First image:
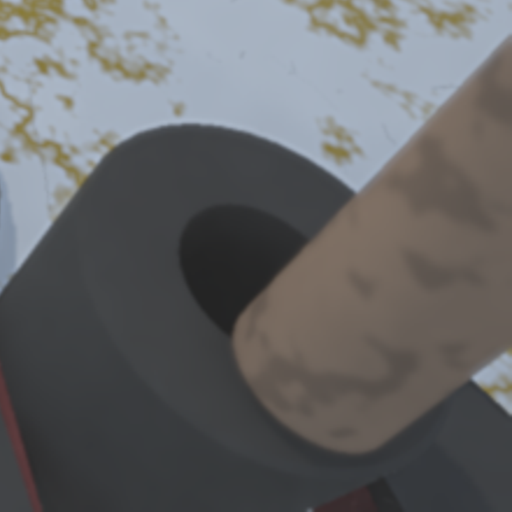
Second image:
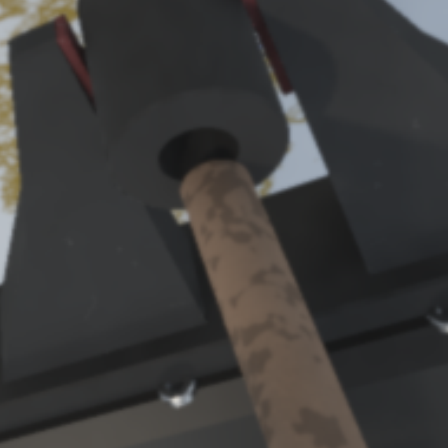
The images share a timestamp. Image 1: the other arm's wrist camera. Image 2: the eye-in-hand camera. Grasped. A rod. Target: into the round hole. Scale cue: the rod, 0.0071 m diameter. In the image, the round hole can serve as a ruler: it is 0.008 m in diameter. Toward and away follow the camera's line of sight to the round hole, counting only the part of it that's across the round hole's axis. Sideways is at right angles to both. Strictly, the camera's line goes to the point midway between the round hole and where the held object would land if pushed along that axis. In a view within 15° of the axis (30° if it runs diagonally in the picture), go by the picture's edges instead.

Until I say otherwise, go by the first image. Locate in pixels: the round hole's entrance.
(261, 279)
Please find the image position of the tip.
(312, 373)
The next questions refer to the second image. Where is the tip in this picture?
(215, 186)
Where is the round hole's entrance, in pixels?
(198, 155)
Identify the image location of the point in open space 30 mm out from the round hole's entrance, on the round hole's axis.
(272, 421)
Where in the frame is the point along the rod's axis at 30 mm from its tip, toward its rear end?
(306, 423)
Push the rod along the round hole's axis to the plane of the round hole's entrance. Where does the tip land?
(214, 181)
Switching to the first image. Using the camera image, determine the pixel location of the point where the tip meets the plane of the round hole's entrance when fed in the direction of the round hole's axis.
(305, 377)
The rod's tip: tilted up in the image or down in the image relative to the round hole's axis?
Down
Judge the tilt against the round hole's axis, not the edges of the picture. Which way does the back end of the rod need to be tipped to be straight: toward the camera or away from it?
The back end needs to be tipped toward the camera.
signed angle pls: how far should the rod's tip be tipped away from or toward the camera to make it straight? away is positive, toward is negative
+7°
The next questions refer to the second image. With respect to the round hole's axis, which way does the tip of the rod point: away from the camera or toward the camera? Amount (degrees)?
Away, 8°
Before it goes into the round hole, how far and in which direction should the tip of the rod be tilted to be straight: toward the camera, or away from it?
8° toward the camera
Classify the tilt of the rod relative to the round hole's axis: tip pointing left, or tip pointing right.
Left
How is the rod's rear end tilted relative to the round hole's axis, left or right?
Right
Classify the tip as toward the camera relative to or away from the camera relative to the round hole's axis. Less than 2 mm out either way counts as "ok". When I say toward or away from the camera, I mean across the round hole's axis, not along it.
Away
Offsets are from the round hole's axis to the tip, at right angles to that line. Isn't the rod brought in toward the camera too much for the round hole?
No
